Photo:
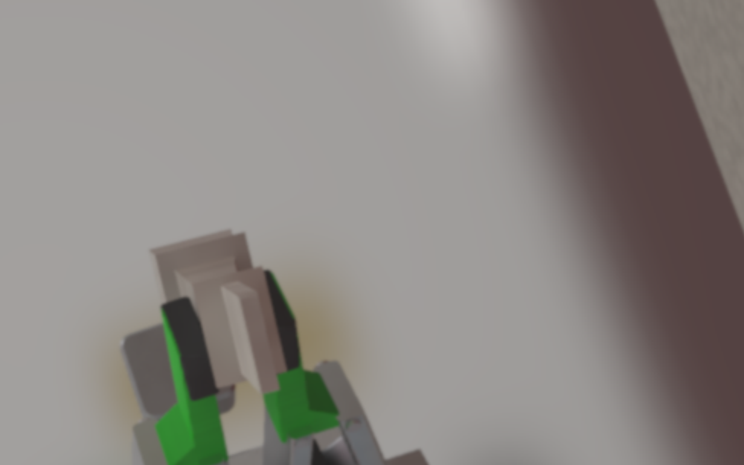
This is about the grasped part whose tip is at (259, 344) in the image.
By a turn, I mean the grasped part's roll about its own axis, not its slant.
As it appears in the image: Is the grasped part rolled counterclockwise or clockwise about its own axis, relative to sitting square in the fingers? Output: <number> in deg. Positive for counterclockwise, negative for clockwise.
-4.3
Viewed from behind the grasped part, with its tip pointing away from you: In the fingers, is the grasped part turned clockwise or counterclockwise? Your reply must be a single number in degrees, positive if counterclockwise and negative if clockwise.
4.3
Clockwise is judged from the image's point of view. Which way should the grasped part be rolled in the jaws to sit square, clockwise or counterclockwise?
counterclockwise
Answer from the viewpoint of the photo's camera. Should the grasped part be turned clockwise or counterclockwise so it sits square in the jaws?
counterclockwise
